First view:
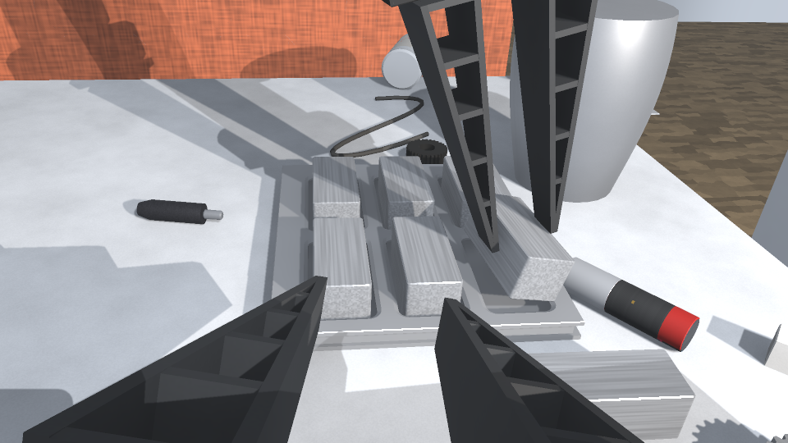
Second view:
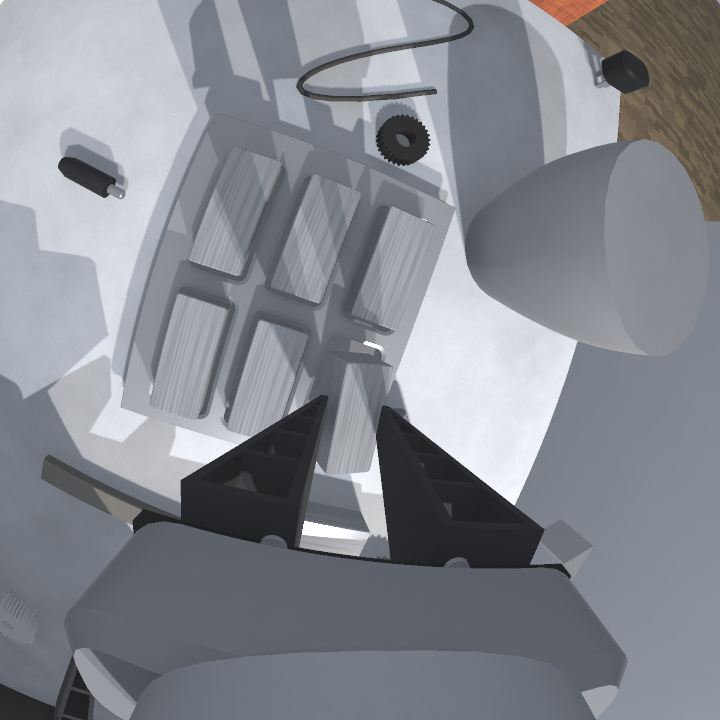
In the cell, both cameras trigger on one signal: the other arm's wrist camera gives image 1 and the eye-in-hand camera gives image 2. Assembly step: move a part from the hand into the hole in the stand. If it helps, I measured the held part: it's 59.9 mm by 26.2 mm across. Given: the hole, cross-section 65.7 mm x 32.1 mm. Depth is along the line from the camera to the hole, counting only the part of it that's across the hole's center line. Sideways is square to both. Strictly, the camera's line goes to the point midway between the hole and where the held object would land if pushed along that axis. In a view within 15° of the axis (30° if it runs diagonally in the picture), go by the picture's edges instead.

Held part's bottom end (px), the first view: [506, 263]
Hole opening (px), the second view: [338, 397]
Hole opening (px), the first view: [503, 269]
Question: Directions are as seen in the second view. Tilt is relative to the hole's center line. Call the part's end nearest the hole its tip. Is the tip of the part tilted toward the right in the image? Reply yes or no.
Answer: no
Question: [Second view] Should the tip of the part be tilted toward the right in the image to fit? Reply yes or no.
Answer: yes
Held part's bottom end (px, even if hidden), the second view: [339, 404]
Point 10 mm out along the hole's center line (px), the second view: [342, 403]
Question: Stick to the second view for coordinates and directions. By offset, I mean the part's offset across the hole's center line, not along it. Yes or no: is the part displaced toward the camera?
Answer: No
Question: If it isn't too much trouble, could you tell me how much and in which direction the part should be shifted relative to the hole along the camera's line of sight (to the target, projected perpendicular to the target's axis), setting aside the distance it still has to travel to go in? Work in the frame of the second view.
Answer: 1.6 mm toward the camera
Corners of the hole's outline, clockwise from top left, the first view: [459, 236], [515, 235], [554, 308], [488, 311]
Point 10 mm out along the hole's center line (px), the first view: [506, 253]
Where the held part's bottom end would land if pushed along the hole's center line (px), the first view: [504, 272]
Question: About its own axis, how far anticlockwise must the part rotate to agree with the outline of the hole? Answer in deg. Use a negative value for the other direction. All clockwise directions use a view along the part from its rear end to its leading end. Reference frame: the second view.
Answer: -10
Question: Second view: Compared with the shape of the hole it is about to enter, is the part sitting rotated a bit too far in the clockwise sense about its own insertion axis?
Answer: No
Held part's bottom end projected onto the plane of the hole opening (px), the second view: [337, 401]
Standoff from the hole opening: 5.6 mm
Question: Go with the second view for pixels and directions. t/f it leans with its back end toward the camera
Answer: false
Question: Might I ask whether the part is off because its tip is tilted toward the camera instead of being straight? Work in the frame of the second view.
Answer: Yes
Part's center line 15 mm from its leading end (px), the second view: [351, 415]
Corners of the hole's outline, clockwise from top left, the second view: [331, 333], [384, 351], [345, 455], [293, 442]
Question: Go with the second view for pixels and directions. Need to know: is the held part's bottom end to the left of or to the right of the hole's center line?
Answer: Left
